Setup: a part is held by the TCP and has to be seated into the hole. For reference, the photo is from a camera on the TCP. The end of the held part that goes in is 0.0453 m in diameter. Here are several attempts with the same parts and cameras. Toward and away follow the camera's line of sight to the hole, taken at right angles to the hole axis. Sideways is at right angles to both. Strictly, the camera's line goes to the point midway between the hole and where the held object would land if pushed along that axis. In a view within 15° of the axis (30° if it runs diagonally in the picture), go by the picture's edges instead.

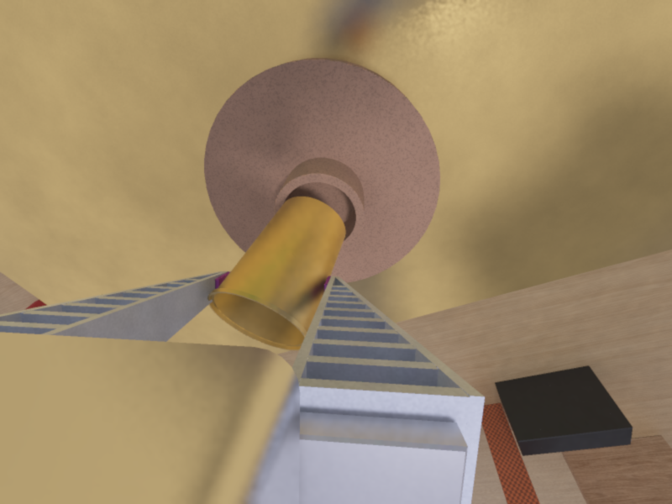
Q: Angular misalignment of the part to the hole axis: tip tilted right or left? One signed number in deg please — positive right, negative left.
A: 11.4

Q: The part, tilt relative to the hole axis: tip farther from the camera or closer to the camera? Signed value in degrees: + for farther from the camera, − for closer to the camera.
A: -18.8
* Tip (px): (312, 224)

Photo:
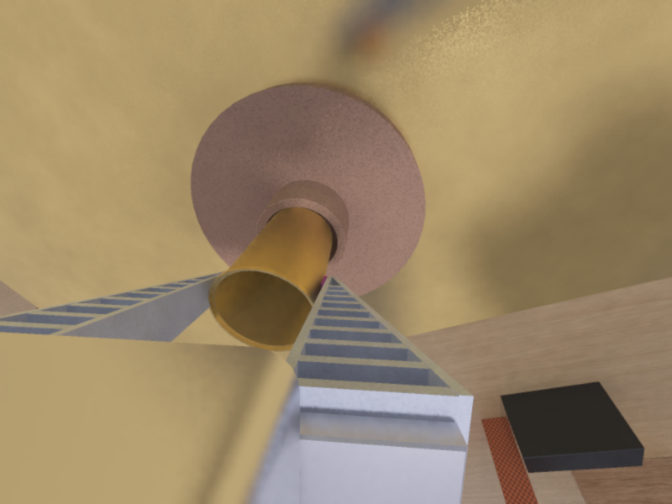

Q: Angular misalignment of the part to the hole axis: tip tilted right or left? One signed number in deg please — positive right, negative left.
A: 2.7

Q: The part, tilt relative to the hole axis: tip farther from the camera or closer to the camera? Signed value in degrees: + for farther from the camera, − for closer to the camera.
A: 0.0
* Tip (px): (300, 237)

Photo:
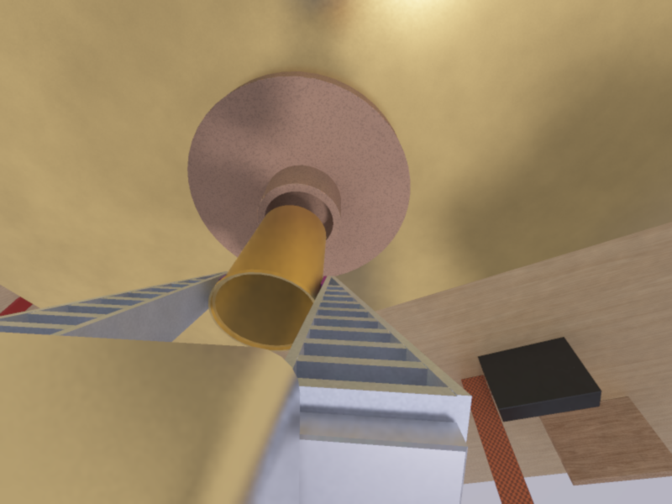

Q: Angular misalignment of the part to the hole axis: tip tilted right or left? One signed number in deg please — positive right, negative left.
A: 3.7

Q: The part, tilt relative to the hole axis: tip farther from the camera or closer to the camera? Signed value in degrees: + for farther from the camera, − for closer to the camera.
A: 2.5
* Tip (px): (293, 235)

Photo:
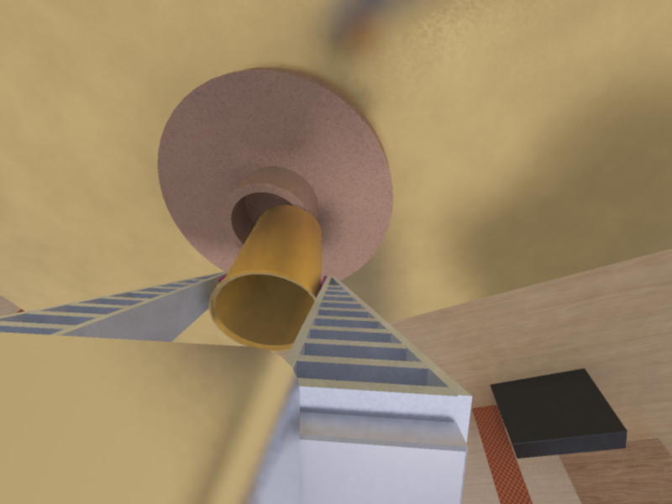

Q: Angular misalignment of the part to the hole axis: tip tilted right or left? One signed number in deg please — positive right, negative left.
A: -3.0
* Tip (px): (289, 234)

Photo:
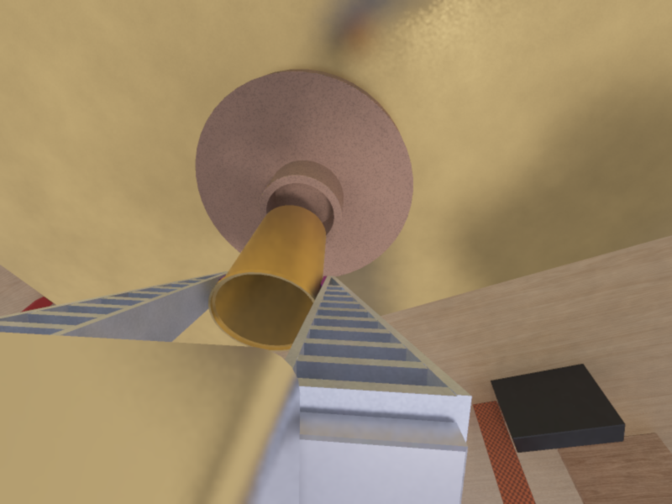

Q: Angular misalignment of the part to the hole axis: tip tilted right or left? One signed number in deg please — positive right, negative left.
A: 0.0

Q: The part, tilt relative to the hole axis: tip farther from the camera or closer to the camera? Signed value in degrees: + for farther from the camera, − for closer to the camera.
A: 0.0
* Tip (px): (293, 235)
